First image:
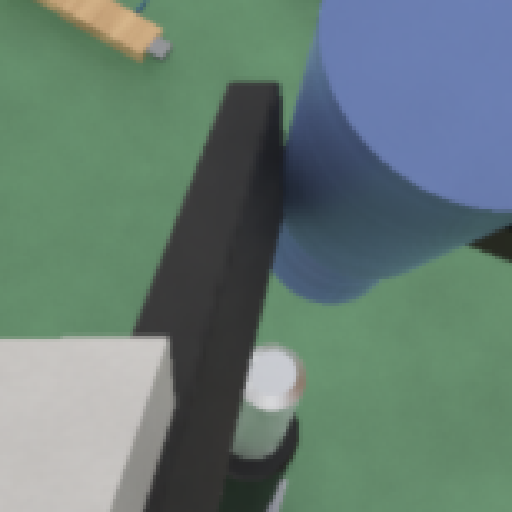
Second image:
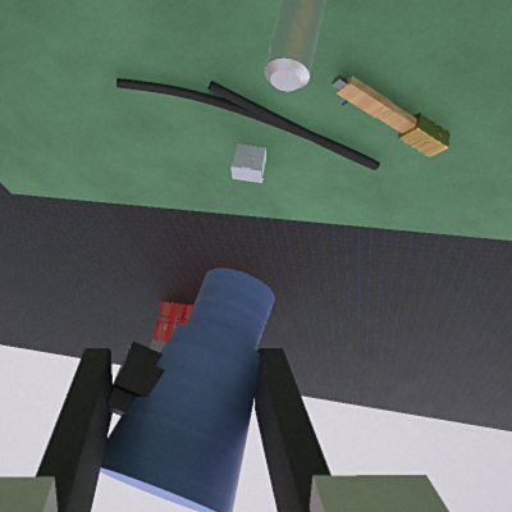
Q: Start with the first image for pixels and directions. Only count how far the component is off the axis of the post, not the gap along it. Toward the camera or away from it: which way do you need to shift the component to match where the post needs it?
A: Away

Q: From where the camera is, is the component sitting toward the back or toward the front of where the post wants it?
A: front

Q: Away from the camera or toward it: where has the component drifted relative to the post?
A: Toward it

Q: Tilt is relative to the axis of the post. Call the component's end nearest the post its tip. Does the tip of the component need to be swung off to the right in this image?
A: Yes.
